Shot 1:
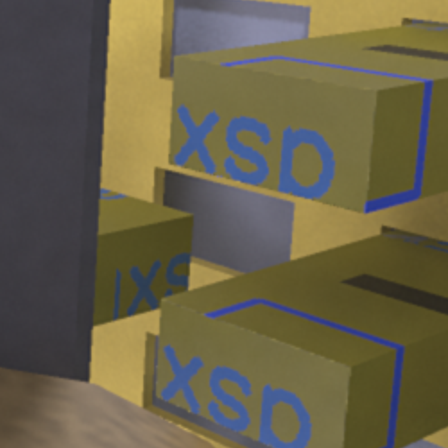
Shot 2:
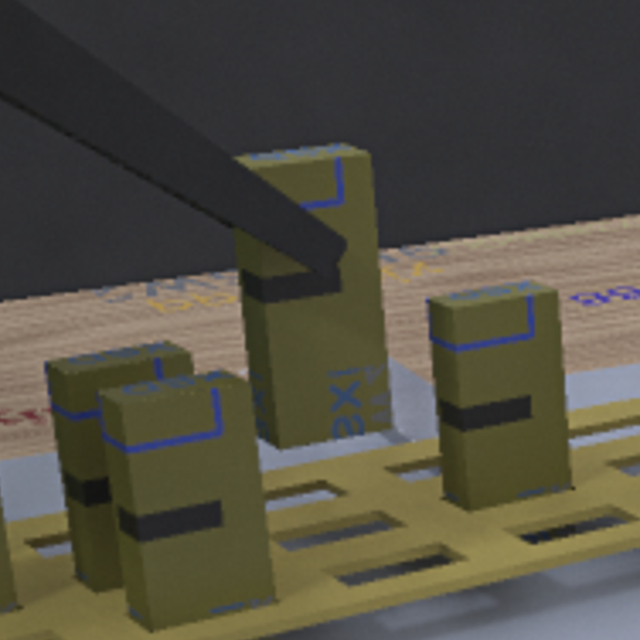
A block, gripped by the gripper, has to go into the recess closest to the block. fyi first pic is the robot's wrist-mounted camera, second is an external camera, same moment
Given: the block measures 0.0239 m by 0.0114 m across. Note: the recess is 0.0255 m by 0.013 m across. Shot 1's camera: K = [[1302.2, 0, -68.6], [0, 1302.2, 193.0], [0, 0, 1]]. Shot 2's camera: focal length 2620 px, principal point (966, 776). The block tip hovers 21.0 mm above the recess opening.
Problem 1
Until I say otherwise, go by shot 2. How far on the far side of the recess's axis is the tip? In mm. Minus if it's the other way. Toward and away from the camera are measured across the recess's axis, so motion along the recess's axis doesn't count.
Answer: -3.0

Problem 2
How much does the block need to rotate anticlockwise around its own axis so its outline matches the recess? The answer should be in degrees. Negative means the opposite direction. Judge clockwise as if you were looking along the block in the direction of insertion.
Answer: 0.0

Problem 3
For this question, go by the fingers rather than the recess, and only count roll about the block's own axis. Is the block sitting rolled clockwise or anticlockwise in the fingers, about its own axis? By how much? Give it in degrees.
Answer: 0.0°

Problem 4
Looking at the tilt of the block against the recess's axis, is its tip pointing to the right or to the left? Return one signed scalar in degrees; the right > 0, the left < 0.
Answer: -0.7

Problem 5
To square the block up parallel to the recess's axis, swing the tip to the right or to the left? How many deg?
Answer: Right, 0.7°

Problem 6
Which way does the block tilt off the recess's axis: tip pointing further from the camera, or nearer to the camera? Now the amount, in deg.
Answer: Further, 0.8°

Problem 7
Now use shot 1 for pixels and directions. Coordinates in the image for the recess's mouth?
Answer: (218, 227)

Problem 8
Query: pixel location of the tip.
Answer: (122, 236)

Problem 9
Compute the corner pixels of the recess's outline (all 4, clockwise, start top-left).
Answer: (154, 166), (294, 202), (287, 293), (150, 249)

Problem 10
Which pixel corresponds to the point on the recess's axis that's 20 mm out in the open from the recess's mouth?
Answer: (120, 252)

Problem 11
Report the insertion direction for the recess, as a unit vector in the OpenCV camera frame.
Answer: [0.79, -0.15, 0.59]

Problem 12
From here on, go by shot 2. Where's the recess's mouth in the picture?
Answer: (335, 530)

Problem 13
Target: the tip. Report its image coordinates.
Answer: (324, 432)

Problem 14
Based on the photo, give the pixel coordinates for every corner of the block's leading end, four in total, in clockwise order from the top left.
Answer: (255, 436), (368, 415), (393, 429), (280, 450)

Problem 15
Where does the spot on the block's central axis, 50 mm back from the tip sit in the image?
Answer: (300, 176)

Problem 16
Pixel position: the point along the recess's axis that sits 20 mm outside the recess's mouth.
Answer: (325, 433)

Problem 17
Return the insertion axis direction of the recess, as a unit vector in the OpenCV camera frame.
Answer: [0.01, 0.91, 0.40]

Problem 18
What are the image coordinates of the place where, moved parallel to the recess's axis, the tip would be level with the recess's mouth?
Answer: (336, 534)

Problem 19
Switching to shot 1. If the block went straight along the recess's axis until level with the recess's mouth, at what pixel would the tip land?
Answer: (226, 210)
